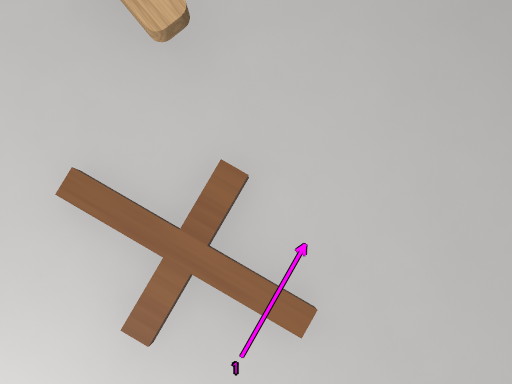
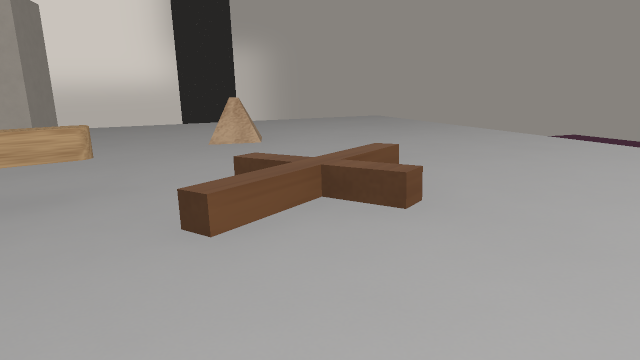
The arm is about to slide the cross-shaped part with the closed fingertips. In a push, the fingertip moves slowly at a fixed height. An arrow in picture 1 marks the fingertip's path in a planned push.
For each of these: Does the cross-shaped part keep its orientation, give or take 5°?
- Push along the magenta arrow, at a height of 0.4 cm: No.
